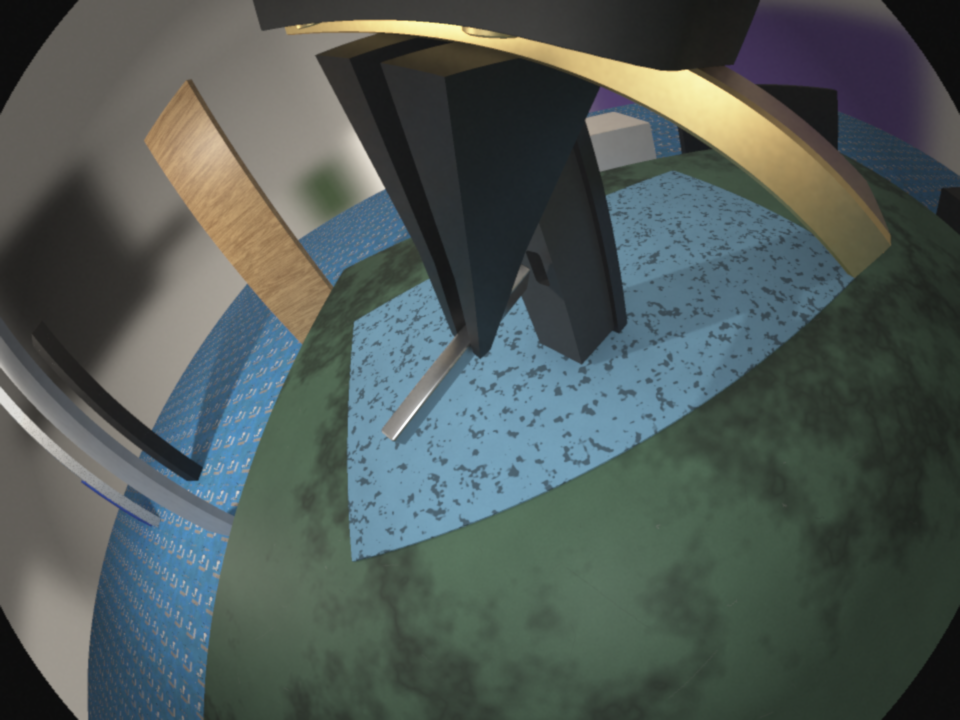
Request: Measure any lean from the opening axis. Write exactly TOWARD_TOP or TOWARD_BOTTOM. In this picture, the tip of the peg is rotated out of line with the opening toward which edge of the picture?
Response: TOWARD_TOP
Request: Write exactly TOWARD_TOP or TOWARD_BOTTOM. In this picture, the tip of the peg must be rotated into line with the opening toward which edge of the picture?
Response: TOWARD_BOTTOM
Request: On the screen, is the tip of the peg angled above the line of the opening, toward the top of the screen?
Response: Yes
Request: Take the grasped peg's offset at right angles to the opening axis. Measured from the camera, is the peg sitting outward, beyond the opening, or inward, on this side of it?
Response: Inward
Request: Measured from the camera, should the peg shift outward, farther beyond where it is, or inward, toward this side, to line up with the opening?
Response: Outward
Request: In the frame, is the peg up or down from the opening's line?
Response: It's up from the line in the frame.
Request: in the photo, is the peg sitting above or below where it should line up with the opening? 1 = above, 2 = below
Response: 1
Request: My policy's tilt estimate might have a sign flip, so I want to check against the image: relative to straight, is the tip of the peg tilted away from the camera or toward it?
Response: The tip is tilted away from the camera.
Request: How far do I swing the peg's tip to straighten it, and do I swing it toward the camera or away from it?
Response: 1.7°, toward the camera
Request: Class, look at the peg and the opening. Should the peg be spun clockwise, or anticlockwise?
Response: anticlockwise
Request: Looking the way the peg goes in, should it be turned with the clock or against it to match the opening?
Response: Against it
